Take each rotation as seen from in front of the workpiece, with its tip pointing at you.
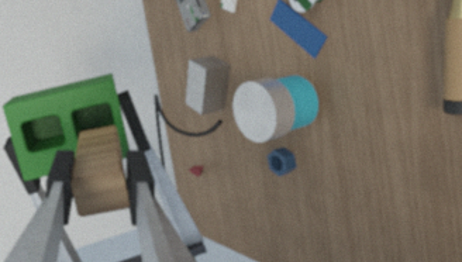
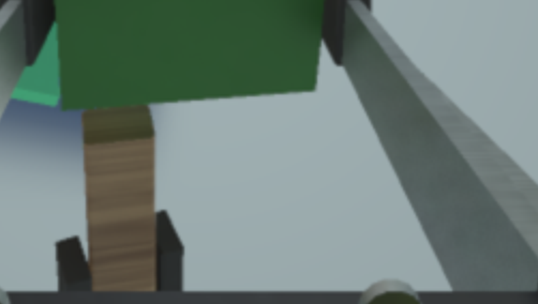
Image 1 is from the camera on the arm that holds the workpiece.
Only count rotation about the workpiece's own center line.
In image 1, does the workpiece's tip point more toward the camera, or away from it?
away
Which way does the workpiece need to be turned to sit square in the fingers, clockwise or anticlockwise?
anticlockwise
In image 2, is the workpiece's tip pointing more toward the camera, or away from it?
toward
